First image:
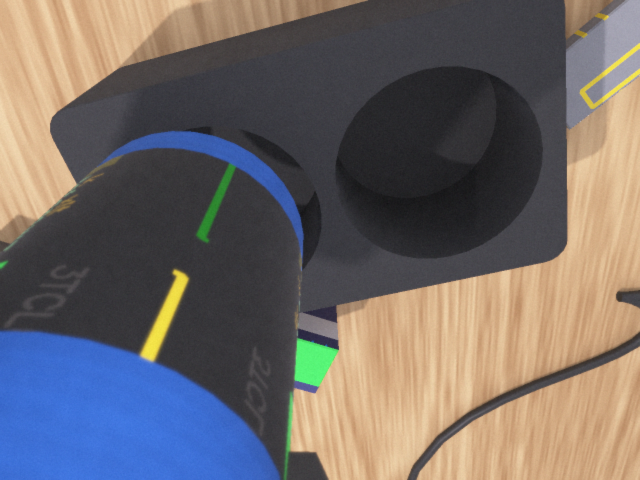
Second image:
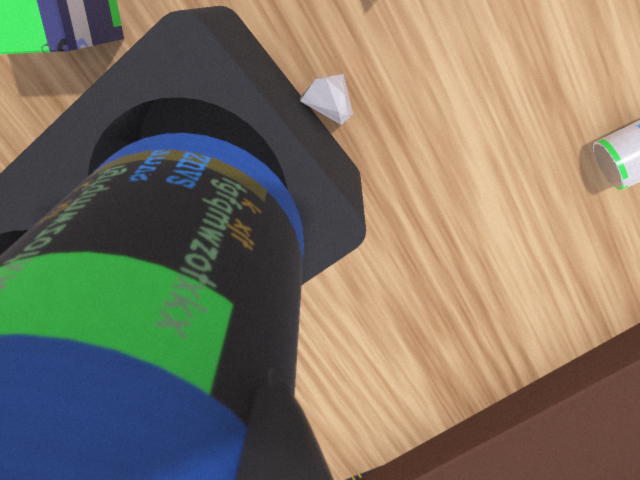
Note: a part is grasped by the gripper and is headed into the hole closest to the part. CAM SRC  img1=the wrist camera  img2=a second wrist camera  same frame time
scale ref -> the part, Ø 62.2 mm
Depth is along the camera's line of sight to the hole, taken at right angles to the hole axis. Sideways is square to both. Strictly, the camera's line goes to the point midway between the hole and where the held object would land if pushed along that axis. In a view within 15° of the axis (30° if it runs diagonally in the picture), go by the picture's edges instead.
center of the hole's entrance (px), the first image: (223, 221)
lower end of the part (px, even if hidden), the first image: (194, 236)
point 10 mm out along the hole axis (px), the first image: (218, 237)
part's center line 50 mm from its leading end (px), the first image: (140, 351)
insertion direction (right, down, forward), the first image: [-0.01, -0.51, 0.86]
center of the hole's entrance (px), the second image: (188, 199)
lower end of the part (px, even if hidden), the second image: (194, 237)
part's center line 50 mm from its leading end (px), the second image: (141, 353)
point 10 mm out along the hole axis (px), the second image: (179, 211)
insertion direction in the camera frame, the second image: [0.03, -0.43, 0.90]
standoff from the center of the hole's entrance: 20.2 mm
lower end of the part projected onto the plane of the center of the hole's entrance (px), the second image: (210, 210)
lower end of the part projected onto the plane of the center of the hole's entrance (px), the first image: (206, 204)

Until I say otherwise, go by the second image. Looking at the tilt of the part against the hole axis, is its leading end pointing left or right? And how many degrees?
left, 2°

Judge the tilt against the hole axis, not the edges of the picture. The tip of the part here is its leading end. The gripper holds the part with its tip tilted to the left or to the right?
The tip is tilted to the left.

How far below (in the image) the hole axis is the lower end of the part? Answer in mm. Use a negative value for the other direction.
+3.8

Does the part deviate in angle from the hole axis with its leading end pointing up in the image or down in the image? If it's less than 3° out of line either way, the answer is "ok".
ok

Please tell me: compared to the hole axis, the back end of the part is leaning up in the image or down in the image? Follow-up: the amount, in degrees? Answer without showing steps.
down, 2°
